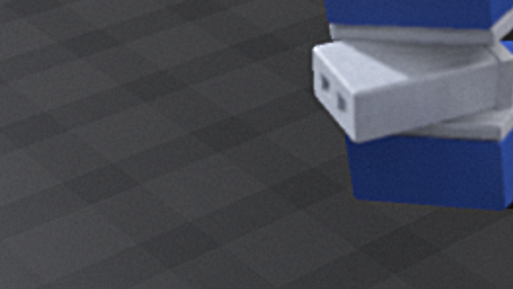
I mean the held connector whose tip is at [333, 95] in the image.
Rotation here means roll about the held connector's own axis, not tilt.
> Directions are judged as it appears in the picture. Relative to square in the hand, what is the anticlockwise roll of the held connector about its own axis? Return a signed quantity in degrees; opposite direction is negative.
-16
